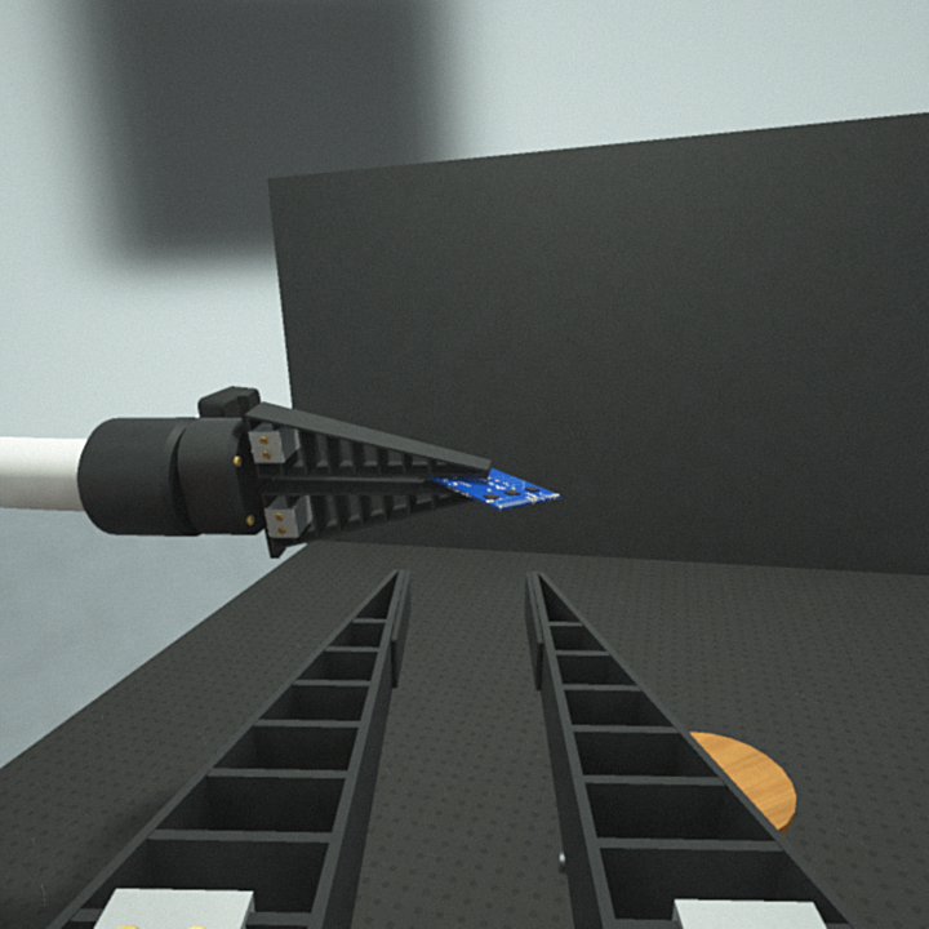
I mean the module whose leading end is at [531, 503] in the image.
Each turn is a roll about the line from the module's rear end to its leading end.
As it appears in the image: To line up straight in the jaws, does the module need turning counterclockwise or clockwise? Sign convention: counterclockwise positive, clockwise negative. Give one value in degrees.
12

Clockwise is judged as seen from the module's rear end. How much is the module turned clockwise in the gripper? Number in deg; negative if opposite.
-12

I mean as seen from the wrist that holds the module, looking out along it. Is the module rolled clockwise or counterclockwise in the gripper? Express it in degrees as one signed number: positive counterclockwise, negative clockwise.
12

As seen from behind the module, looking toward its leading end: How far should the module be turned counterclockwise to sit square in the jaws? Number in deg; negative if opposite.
-12
